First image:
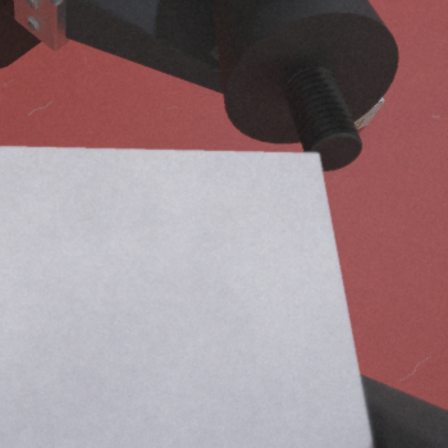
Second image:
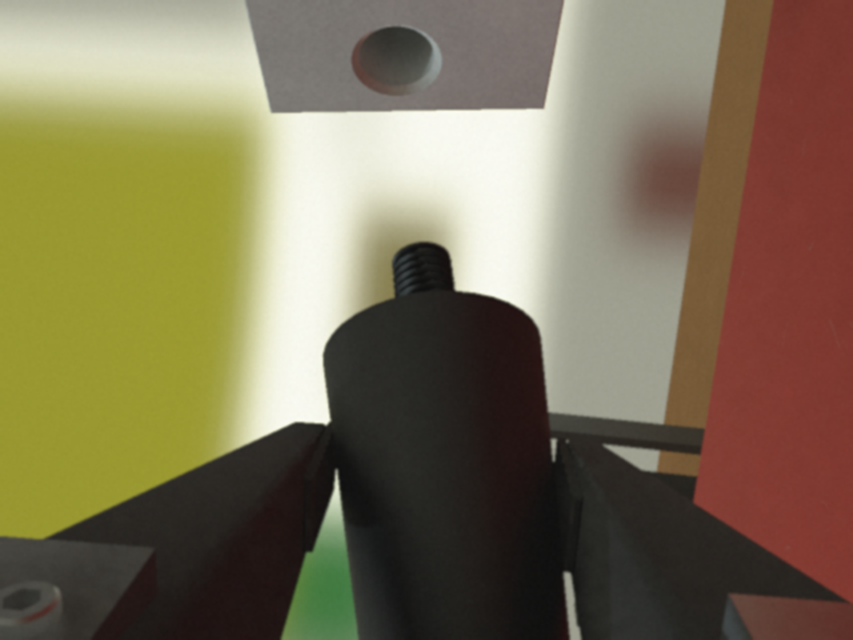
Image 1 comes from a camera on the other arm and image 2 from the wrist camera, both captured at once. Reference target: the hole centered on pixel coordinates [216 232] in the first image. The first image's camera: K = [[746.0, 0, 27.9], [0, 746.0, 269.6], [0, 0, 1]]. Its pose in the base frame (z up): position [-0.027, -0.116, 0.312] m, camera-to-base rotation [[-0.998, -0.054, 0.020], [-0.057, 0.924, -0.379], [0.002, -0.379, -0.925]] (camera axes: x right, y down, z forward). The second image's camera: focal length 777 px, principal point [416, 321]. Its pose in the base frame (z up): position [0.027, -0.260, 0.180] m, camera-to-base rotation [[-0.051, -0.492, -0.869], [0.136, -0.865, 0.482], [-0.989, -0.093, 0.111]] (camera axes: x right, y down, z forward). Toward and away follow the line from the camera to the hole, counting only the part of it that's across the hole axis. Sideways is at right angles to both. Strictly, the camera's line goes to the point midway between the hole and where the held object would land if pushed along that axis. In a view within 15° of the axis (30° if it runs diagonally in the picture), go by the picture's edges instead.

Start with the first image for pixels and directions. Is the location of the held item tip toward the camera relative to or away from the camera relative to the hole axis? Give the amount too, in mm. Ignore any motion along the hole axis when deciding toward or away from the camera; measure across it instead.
away, 10.6 mm

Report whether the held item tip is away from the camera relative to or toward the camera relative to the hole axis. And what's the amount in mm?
away, 10.6 mm
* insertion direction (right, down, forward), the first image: [-0.06, 0.86, -0.51]
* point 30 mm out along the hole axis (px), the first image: [204, 98]
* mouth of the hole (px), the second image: [396, 62]
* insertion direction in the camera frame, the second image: [-0.01, -0.87, 0.49]
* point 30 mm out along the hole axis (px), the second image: [396, 223]

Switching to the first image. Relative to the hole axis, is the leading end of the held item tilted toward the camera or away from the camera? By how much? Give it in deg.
toward, 2°
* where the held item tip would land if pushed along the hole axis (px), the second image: [419, 165]

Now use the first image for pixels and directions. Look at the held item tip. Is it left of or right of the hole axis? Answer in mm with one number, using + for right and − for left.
21.0

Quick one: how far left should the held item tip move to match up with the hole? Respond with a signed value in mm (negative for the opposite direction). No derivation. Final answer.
21.0
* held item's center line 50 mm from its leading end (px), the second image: [455, 563]
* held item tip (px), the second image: [421, 259]
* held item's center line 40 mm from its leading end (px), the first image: [284, 17]
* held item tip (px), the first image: [334, 154]

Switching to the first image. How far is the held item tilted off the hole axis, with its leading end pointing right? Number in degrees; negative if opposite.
6

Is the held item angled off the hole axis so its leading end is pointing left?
no
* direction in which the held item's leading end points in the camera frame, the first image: [0.03, 0.82, -0.58]
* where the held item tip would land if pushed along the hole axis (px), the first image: [353, 247]
